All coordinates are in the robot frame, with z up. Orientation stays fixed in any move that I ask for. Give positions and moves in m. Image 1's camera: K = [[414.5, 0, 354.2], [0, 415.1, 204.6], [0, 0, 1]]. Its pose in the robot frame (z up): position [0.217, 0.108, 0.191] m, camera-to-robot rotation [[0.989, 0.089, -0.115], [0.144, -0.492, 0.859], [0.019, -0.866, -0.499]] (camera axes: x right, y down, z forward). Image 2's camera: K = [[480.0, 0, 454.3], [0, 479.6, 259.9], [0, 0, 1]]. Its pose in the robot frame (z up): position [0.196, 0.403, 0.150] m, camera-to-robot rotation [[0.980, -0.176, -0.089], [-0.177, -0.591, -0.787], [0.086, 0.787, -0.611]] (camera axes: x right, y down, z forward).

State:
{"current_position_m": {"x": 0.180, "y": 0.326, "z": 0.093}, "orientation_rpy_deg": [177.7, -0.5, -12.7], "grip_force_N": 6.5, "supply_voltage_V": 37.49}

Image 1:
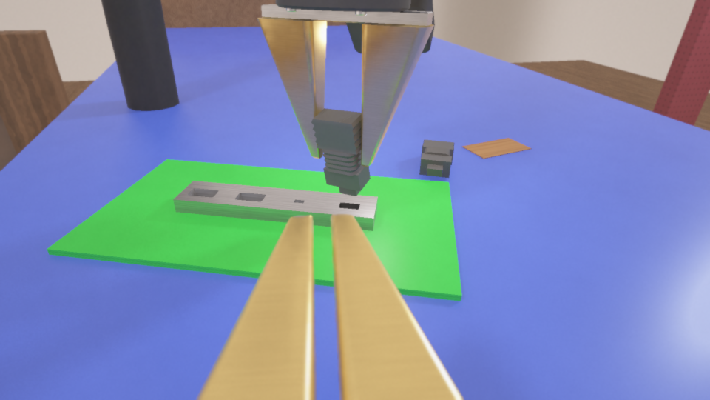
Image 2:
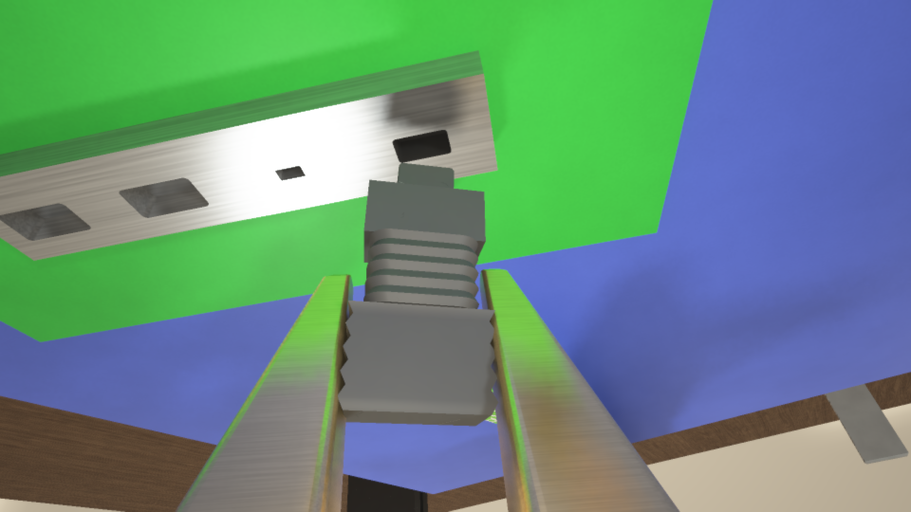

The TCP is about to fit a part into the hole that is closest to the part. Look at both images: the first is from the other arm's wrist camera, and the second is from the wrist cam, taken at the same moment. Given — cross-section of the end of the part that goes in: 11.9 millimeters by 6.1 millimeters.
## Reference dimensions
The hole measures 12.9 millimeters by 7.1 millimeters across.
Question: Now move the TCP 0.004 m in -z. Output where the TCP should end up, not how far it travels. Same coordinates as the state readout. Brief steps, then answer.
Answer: Now at {"x": 0.180, "y": 0.326, "z": 0.093}
Move by {"x": 0.000, "y": 0.000, "z": -0.004}
x: 0.180 + 0.000 = 0.180
y: 0.326 + 0.000 = 0.326
z: 0.093 - 0.004 = 0.089
So: {"x": 0.180, "y": 0.326, "z": 0.089}
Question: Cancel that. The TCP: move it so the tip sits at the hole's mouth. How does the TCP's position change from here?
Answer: {"x": 0.000, "y": 0.000, "z": -0.010}
